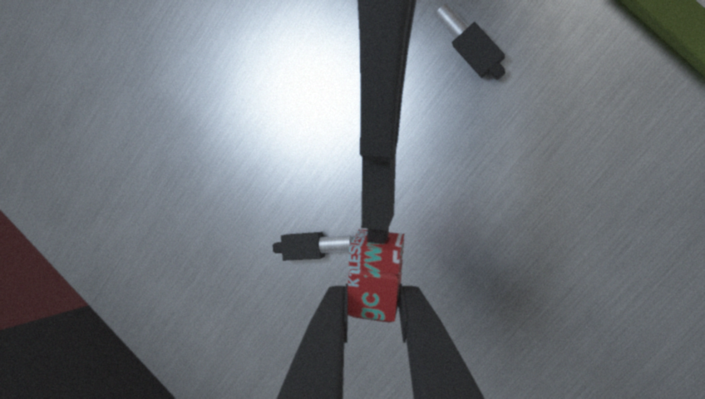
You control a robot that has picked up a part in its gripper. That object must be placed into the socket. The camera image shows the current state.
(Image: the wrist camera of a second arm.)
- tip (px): [377, 240]
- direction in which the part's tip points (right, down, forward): [-0.01, 0.96, 0.28]
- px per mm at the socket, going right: 3.4

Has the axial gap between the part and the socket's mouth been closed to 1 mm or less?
yes
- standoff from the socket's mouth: 0.2 mm
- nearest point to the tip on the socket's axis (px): [378, 238]
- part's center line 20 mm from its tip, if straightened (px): [381, 174]
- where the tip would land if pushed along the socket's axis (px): [377, 241]

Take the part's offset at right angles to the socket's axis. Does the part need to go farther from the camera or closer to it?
Farther from the camera, by 1.7 mm.

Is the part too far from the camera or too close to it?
Too close to the camera, by 1.7 mm.

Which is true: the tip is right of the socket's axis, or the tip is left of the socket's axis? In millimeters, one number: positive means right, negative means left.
-0.1

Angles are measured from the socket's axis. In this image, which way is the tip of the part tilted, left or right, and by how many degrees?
Right, 2 degrees
